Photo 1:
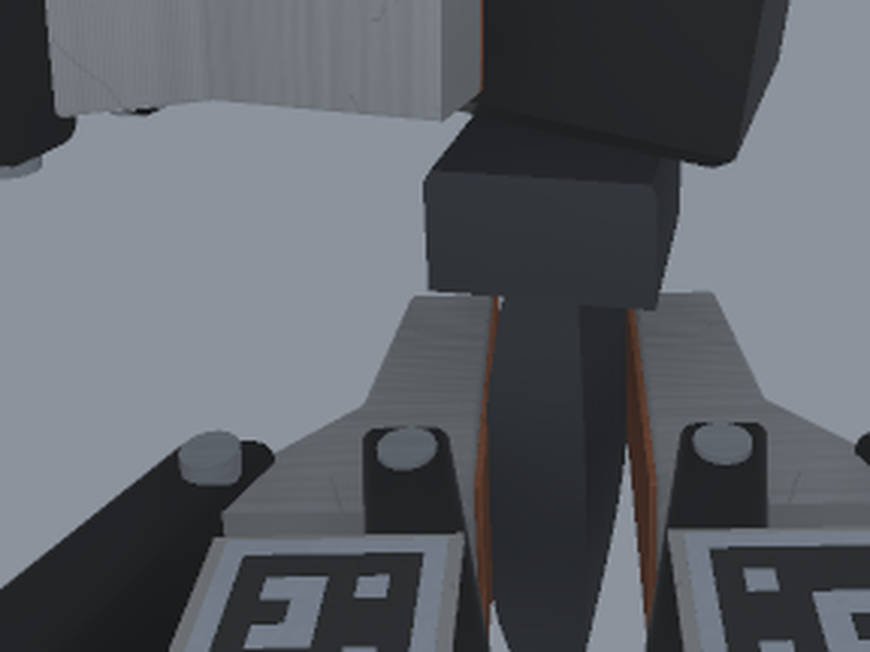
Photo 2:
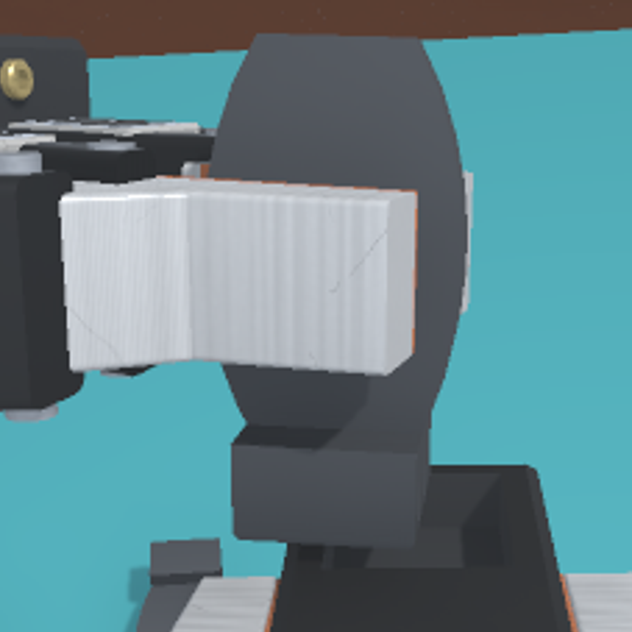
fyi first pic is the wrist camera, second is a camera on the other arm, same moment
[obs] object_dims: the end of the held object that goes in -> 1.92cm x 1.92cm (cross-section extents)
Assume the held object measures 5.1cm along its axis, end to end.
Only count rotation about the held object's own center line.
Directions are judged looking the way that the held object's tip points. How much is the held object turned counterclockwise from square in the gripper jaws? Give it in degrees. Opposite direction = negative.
12
